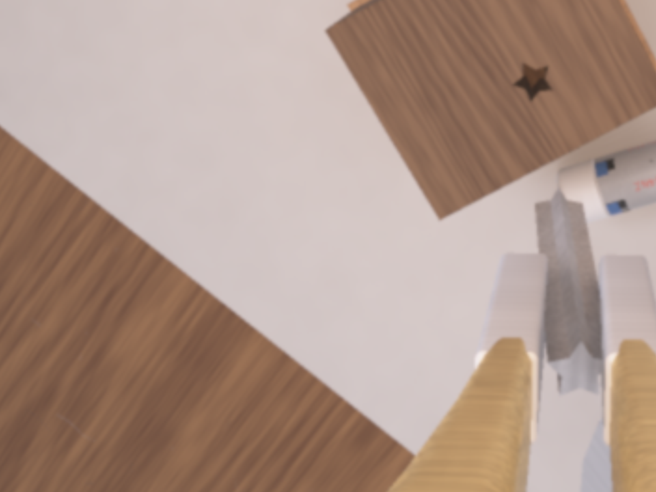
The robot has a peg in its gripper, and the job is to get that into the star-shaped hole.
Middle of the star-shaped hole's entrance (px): (533, 81)
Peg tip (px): (558, 210)
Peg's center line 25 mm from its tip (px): (566, 272)

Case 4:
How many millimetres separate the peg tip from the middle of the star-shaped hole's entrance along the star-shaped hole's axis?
Can't tell exactly from nearly end-on: probably 61 to 88 mm. A look from the side would settle it.
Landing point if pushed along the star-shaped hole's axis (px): (553, 109)
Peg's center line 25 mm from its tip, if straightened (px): (560, 261)
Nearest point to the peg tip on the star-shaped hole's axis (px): (529, 171)

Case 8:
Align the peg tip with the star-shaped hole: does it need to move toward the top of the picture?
Yes

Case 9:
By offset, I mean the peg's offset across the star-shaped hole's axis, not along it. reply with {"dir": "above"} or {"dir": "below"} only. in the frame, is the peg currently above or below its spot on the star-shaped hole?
{"dir": "below"}

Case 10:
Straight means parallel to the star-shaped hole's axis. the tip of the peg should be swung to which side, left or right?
right

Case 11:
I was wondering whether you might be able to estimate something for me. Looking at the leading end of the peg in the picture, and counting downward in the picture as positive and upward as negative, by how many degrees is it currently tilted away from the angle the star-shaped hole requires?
-5°

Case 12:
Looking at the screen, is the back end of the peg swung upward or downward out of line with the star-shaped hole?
downward
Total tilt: 5 deg
